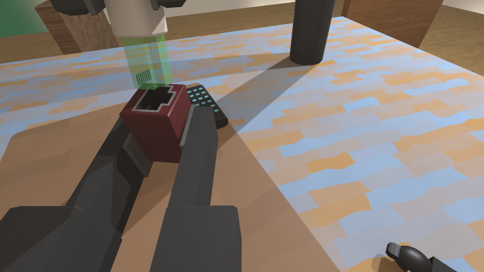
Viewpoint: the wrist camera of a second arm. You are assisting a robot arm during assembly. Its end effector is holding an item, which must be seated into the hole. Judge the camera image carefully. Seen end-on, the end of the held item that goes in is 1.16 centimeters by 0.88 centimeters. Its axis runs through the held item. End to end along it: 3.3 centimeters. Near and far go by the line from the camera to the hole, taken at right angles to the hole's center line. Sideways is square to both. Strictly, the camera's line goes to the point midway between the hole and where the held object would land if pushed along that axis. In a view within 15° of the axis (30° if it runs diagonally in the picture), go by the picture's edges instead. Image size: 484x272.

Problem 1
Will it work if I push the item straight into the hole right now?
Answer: Not yet. Tilt the item's back end 9 deg left and 14 deg to the near side, pivoting on its tip. Roll it 3 deg counterclockwise, as seen from its back end. Shift the item 1.9 mm left and 4.7 mm to the near side. Then push it straight in.

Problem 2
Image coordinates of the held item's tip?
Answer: [154, 84]

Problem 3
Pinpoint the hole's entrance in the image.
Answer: [153, 97]

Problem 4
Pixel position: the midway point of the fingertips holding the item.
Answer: [134, 3]

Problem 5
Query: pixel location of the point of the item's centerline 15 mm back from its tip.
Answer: [143, 34]

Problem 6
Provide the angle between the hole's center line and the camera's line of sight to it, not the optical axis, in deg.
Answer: 57 deg

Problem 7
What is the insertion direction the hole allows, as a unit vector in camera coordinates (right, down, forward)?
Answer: [0.05, 0.67, 0.74]

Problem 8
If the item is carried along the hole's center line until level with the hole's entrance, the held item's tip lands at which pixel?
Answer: [156, 88]
